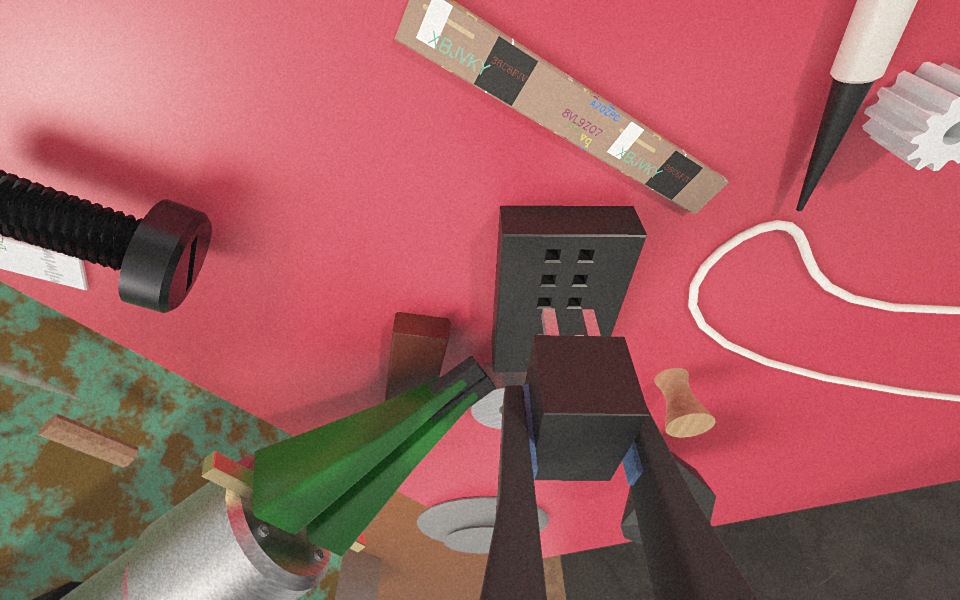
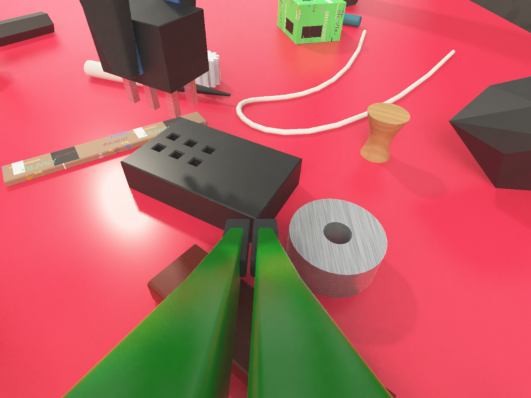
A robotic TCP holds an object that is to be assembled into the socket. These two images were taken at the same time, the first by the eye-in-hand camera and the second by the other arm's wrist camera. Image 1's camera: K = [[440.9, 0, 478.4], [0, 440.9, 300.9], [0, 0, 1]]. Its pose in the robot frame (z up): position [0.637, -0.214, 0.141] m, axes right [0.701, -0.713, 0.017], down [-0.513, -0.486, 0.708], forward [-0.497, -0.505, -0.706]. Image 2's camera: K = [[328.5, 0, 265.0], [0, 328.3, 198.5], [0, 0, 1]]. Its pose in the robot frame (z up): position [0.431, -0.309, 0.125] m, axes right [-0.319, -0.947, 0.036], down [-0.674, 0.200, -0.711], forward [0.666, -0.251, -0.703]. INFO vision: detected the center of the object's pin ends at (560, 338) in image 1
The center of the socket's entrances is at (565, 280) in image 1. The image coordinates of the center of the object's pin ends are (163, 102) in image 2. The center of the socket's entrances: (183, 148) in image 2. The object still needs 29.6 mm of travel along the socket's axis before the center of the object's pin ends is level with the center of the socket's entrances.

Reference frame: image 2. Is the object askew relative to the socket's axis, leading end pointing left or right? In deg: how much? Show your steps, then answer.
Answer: Leading end at (163, 102)
30 mm back along its center line: (149, 33)
If it were straight, that would be at (149, 33)
The difference has a component of 0.8 px left
At about 2.61 px/mm, that's 0.8 / 2.61 = 0.3 mm
Its rear end leans asin(0.3 / 30) = 1° that way, so its leading end points right
So: right, 1°

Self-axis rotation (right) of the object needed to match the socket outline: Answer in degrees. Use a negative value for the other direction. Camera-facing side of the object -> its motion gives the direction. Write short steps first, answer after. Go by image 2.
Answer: Across its leading end, its midline runs from (151, 109) to (174, 95)
Matched to the socket, that would run from (152, 109) to (174, 95)
So it's rolled about 1° left
So: 1

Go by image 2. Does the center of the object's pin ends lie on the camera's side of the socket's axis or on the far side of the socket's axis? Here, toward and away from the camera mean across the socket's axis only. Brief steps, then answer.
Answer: Image 2: leading end at (163, 102), socket at (183, 148)
Image 1: leading end at (560, 338), socket at (565, 280)
Let g be the gap along the axis, d the offset away from image 2's camera, and s the offset to the right in image 2
s ≈ -5.6 mm
In image 2 it looks 22.1 mm out along the axis: 0.82 g + 0.58 d + 0.01 s = 22.1
In image 1 it looks -5.5 mm across the axis (right is positive): 0.9 d + 0.44 s = -5.5
Solving: g = 29.4 mm, d = -3.4 mm
So: camera's side

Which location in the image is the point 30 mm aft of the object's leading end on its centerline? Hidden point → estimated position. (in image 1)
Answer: (575, 420)

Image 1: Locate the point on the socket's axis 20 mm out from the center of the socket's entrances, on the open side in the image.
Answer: (574, 320)

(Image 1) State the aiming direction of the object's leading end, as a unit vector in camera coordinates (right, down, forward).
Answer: [-0.01, -0.71, 0.71]

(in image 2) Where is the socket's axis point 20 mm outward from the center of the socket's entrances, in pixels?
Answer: (178, 115)

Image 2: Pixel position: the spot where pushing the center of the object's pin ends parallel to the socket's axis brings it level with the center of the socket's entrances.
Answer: (173, 153)

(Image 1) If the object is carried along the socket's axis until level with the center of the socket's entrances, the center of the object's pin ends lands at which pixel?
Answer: (548, 277)

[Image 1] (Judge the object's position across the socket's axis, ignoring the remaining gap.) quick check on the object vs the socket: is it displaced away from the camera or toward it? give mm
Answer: toward the camera, 3.4 mm

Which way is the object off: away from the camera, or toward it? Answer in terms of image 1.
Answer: toward
